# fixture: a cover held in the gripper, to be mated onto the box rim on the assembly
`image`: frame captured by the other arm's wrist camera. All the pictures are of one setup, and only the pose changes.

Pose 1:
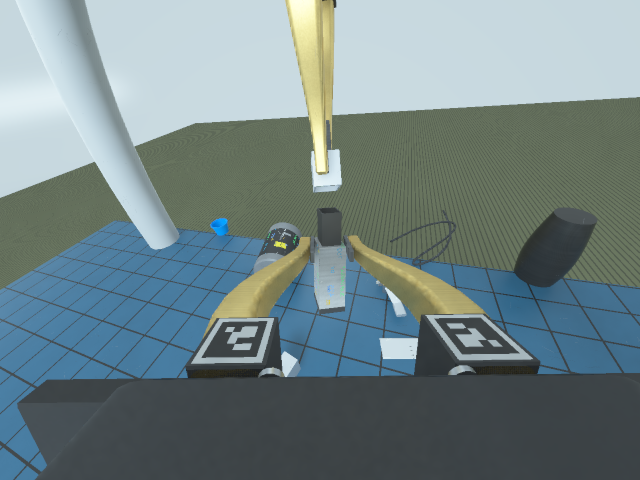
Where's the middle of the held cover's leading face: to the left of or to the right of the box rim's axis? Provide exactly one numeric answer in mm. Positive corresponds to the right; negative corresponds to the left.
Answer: -2
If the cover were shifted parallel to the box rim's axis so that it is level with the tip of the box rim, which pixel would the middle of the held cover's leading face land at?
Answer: (326, 208)
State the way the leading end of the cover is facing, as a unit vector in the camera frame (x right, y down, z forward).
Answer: [0.08, 1.00, 0.01]

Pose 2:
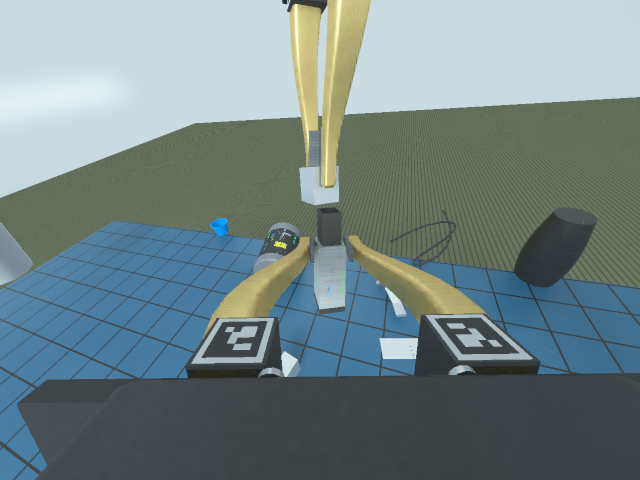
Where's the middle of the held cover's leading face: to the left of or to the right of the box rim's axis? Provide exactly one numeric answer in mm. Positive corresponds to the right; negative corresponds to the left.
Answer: -6
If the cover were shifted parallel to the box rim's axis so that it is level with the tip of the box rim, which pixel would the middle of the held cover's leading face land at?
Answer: (319, 209)
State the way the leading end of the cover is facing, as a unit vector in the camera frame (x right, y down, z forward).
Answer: [0.06, 0.95, 0.30]

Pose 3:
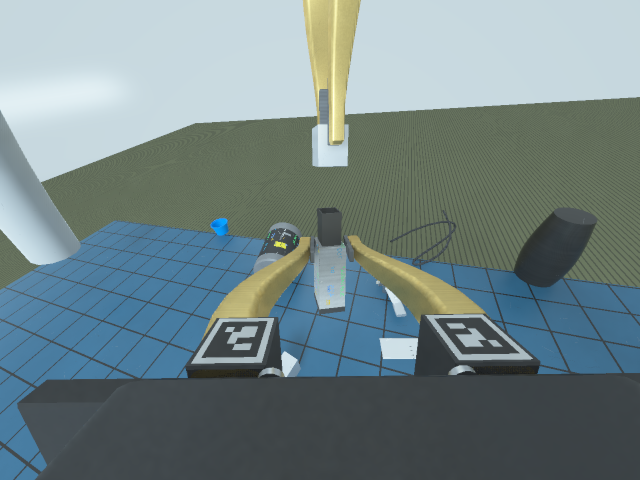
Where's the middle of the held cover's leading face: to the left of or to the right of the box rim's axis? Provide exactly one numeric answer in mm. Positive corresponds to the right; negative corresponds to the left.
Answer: 0
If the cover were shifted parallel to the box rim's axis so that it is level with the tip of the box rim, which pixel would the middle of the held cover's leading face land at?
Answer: (328, 210)
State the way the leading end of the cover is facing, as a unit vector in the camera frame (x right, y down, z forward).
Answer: [0.02, 0.95, 0.33]

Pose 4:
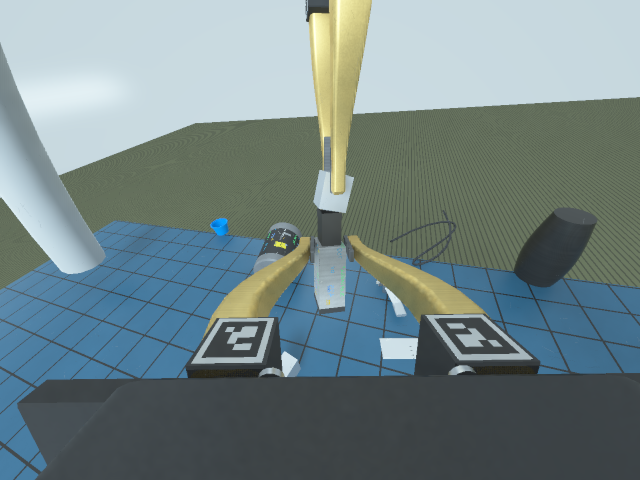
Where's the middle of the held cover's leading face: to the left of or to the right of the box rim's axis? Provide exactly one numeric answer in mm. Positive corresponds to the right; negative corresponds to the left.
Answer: 0
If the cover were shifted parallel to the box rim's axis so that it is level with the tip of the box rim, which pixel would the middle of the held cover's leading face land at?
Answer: (328, 210)
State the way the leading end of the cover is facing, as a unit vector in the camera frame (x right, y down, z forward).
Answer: [-0.19, 0.94, 0.29]

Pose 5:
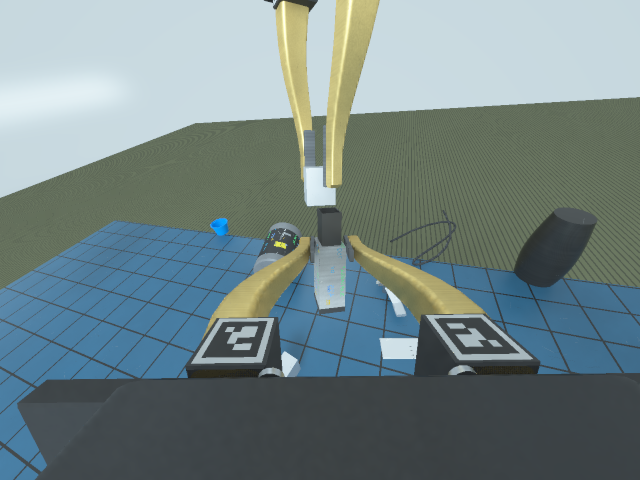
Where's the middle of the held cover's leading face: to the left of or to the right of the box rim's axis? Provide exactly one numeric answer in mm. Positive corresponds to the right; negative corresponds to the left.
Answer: -6
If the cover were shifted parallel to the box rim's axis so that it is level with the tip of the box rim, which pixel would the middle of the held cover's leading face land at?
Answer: (319, 210)
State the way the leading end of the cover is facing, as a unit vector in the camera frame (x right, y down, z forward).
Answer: [0.02, 0.95, 0.33]

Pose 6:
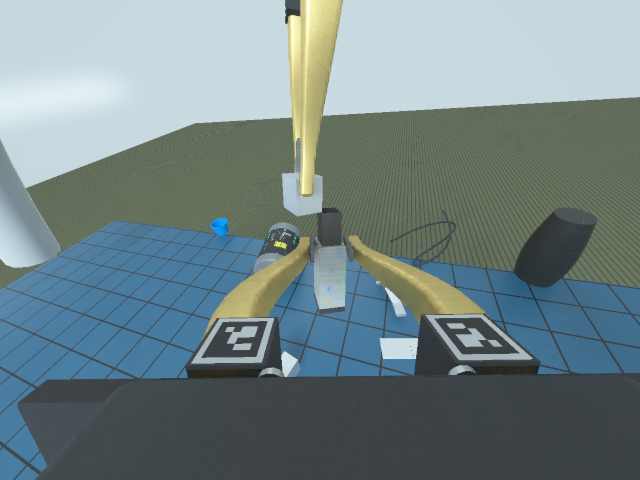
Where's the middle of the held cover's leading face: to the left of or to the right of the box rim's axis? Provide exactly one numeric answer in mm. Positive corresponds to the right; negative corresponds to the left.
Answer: -17
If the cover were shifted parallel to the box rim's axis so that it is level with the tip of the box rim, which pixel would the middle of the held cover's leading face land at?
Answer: (302, 211)
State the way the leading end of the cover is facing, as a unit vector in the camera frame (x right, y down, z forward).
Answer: [0.00, 0.91, 0.41]

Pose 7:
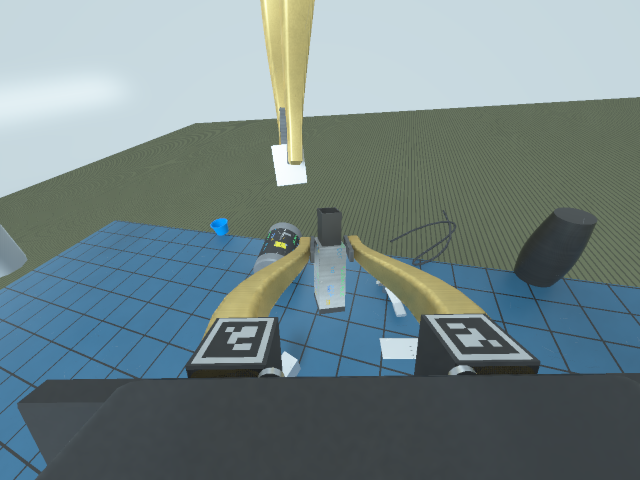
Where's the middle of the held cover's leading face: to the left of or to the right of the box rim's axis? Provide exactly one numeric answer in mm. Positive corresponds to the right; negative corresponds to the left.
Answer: -23
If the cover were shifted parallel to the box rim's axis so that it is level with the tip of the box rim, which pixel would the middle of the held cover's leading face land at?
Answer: (294, 211)
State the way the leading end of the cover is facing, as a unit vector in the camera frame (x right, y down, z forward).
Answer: [0.11, 0.94, 0.31]

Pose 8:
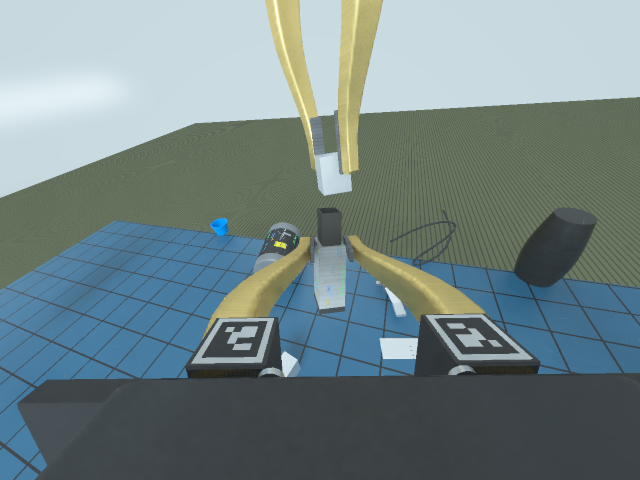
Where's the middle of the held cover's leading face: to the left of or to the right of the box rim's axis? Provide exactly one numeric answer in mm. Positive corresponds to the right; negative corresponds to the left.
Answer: 3
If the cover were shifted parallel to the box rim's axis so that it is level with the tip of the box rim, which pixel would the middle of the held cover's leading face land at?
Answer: (334, 210)
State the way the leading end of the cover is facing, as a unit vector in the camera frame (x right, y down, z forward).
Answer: [0.14, 0.91, 0.39]
